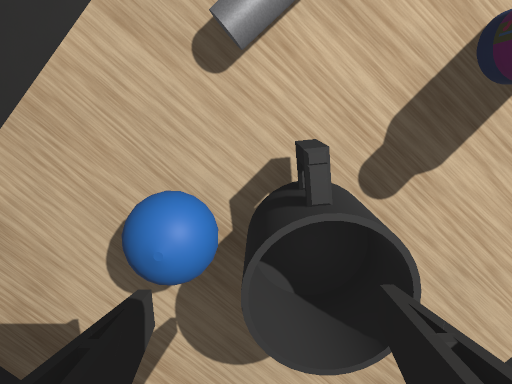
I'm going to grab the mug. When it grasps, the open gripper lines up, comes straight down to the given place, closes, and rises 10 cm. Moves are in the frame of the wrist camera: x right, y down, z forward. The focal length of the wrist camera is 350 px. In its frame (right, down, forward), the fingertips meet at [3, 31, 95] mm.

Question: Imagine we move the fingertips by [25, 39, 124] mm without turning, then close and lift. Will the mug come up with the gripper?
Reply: No.

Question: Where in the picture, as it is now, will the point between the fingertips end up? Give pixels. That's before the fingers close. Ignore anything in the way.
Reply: [299, 304]

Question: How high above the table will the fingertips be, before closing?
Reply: 27 mm

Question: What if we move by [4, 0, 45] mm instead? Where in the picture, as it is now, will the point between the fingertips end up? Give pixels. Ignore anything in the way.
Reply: [271, 269]
